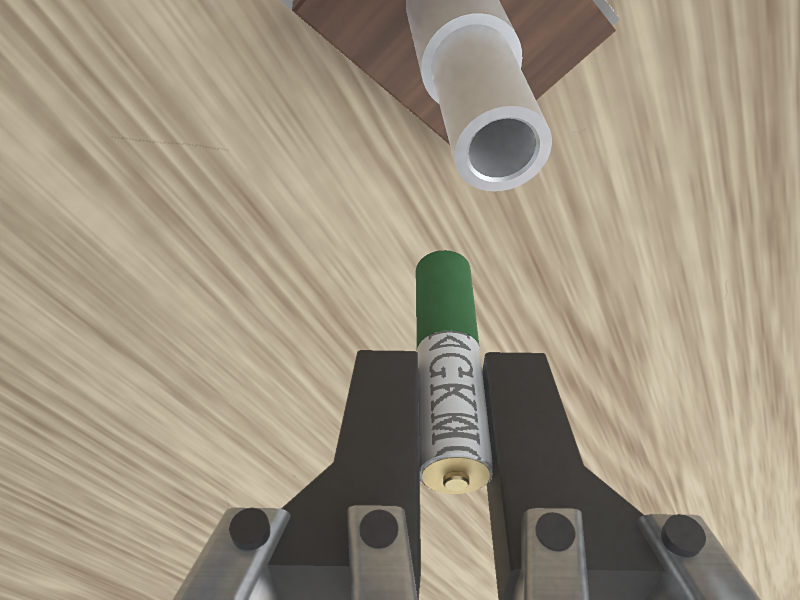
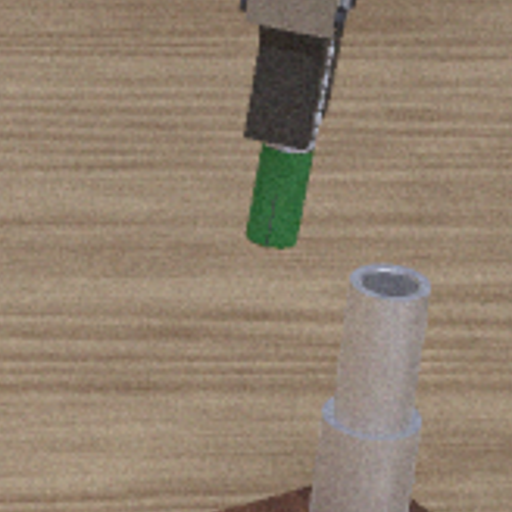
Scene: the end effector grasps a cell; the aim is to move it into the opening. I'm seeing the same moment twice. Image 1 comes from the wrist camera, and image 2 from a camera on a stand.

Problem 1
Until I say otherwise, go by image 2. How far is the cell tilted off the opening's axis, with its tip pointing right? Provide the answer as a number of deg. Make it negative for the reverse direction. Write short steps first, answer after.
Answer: Tip at (270, 240)
10 mm back along its center line: (279, 194)
If it were straight, that would be at (276, 195)
The difference has a component of 3.0 px right
At about 5.04 px/mm, that's 3.0 / 5.04 = 0.6 mm
Its back end leans asin(0.6 / 10) = 3° that way, so its tip points left
Answer: -3

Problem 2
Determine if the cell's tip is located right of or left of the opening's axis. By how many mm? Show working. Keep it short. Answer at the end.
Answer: Tip at (270, 240), opening at (390, 282)
Gap along the axis ≈ 0.7 mm
Pushed straight in, it lands at (270, 243)
Its miss has a component of 124.0 px left
Scale that way ≈ 5.07 px/mm
Offset = 124.0 / 5.07 = 24.5 mm
Answer: left, 24.5 mm

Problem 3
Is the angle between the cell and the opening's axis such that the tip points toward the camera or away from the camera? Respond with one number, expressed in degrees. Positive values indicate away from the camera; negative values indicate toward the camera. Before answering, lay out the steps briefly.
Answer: If it were straight, the cell would be seen about 64° from end-on
It's seen about 69° from end-on
Its back end leans 69 - 64 = 5° away from the camera, so its tip points toward the camera
Answer: -5

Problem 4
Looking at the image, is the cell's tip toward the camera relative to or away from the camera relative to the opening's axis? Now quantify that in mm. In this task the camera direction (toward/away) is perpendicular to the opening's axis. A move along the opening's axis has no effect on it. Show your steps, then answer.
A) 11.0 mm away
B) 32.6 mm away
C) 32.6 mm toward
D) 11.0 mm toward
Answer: Image 2: tip at (270, 240), opening at (390, 282)
Image 1: tip at (443, 270), opening at (502, 151)
Let g be the gap along the axis, d the offset away from image 2's camera, and s the offset to the right in image 2
s ≈ -24.5 mm
In image 2 it looks 5.3 mm out along the axis: 0.9 g + 0.45 d + 0.01 s = 5.3
In image 1 it looks -18.0 mm across the axis (right is positive): -0.95 d + 0.31 s = -18.0
Solving: g = 0.7 mm, d = 11.0 mm
Answer: A
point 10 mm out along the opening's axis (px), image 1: (516, 187)
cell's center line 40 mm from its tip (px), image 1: (454, 451)
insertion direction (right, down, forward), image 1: [-0.09, -0.72, 0.69]
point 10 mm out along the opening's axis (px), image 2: (396, 237)
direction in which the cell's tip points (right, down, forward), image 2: [-0.11, 0.91, 0.40]
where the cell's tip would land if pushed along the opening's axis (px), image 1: (442, 267)
